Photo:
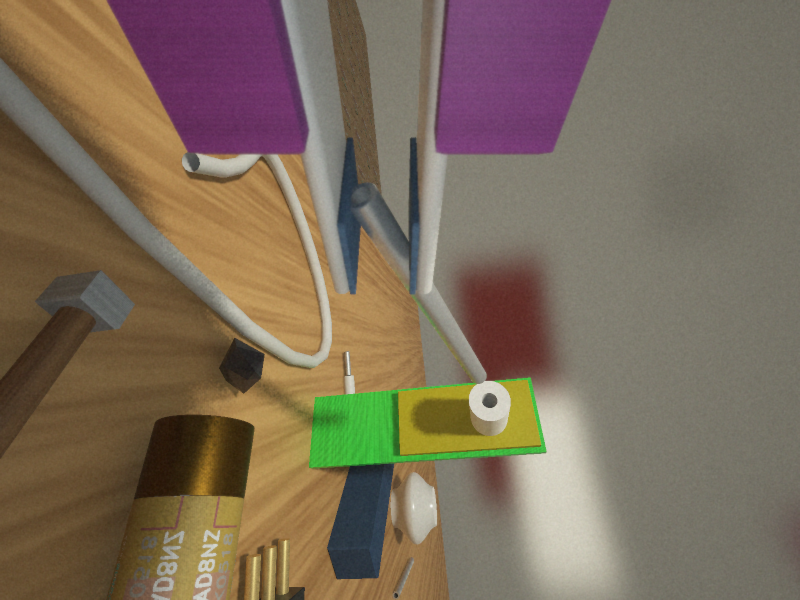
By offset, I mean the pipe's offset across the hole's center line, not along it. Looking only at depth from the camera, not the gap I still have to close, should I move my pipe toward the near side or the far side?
Toward the far side.
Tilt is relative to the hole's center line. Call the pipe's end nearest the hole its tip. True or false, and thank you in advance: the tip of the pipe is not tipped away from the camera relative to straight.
False
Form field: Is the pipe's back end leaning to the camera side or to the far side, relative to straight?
The back end leans 2° to the camera side.
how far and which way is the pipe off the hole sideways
4.4 mm left
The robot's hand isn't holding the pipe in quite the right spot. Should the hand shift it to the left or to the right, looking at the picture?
It should shift it to the right.
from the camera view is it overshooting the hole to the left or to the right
to the left
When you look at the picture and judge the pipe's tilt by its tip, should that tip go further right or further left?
The tip should go further left.
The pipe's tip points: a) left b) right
b
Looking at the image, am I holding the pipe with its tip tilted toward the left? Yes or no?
No
